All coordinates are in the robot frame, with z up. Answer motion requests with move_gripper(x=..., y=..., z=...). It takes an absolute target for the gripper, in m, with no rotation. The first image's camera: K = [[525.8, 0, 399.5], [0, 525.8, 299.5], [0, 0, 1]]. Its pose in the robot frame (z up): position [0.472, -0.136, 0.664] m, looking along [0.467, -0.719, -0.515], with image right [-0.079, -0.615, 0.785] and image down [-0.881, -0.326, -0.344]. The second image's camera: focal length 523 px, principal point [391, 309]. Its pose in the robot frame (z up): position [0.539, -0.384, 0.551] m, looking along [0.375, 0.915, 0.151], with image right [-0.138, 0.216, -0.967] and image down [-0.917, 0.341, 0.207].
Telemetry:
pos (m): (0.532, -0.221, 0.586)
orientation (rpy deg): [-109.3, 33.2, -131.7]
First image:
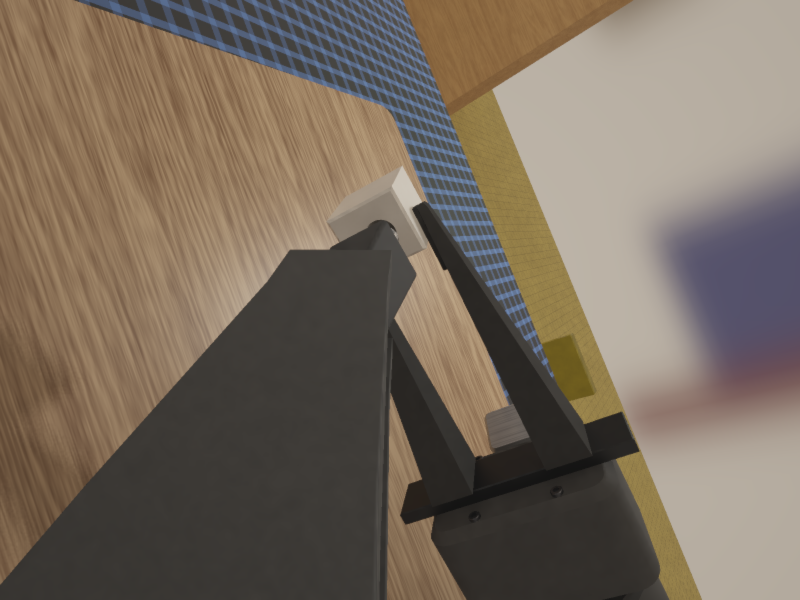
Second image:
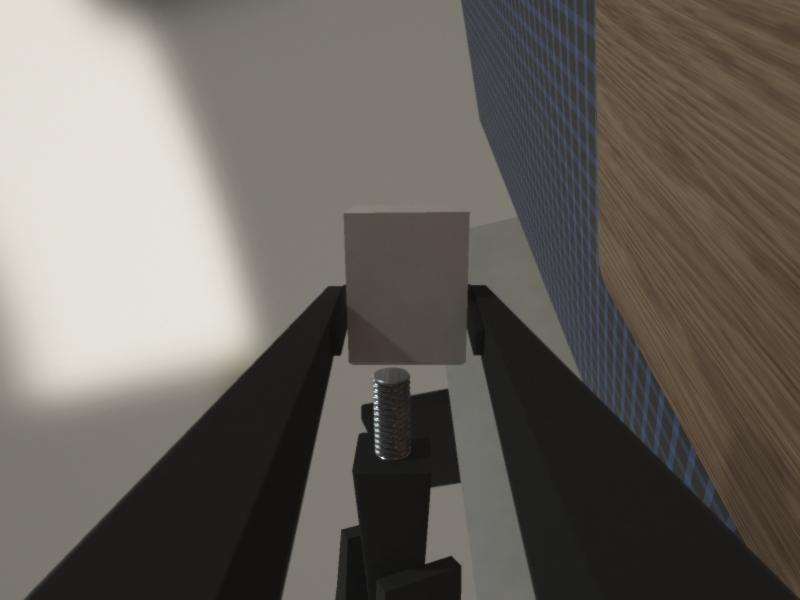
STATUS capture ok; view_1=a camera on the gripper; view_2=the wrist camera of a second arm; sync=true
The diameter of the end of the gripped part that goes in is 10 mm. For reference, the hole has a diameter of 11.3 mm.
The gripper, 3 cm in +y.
move_gripper(x=0.532, y=-0.191, z=0.586)
